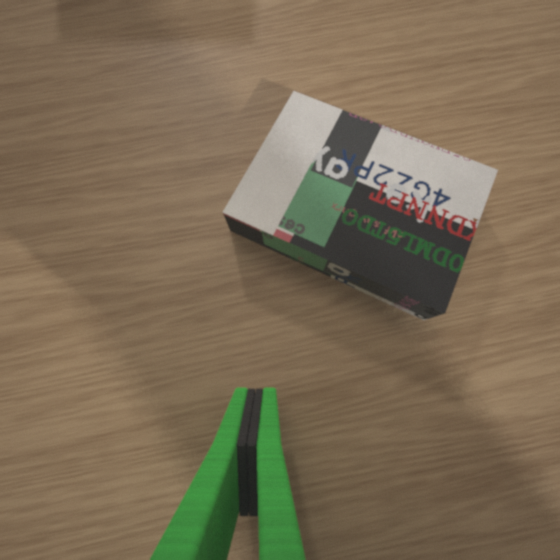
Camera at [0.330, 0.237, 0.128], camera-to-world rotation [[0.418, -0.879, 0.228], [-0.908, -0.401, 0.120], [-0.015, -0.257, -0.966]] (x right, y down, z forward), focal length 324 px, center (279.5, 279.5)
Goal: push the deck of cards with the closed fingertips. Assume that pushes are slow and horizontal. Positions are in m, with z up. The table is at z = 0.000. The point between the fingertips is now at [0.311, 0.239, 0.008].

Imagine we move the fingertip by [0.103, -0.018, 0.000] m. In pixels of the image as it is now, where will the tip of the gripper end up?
[404, 193]

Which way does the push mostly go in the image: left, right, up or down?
up

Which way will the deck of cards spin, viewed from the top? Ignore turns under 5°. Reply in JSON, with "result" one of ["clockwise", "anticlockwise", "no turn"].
{"result": "anticlockwise"}

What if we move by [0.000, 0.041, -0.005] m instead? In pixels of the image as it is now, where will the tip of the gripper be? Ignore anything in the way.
[160, 366]
